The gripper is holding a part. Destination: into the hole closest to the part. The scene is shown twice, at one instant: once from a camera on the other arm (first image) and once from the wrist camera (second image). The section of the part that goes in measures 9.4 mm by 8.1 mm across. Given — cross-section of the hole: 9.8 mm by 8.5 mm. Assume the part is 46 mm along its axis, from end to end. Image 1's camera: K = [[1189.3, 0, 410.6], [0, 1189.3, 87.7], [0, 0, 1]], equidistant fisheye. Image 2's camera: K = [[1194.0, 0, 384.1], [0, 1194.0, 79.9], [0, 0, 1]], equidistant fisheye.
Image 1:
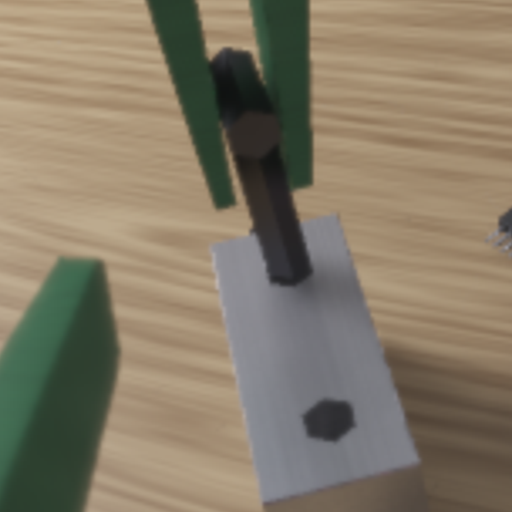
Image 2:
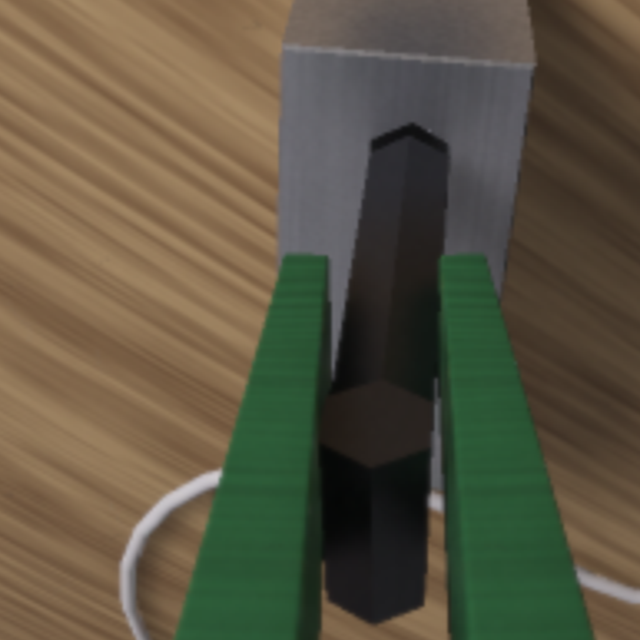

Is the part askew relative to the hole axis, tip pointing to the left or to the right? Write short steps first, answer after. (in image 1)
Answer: Tip at (287, 263)
30 mm back along its center line: (251, 139)
If it were straight, that would be at (256, 138)
The difference has a component of 5.2 px to the left
At about 5.89 px/mm, that's 5.2 / 5.89 = 0.9 mm
Its back end leans asin(0.9 / 30) = 2° that way, so its tip points to the right
=> Right

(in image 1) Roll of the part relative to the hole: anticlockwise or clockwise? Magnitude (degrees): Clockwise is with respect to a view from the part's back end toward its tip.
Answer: 4° anticlockwise
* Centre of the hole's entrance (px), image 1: (289, 269)
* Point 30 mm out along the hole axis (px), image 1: (258, 145)
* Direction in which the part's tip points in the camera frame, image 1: [0.14, 0.79, 0.60]
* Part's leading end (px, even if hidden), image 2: (409, 171)
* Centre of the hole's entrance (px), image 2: (409, 162)
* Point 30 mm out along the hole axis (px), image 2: (399, 350)
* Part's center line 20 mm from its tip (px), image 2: (396, 290)
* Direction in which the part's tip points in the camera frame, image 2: [0.08, -0.47, 0.88]
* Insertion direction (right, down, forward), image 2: [0.05, -0.47, 0.88]
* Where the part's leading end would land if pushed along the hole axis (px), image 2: (409, 162)
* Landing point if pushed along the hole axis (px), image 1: (289, 269)
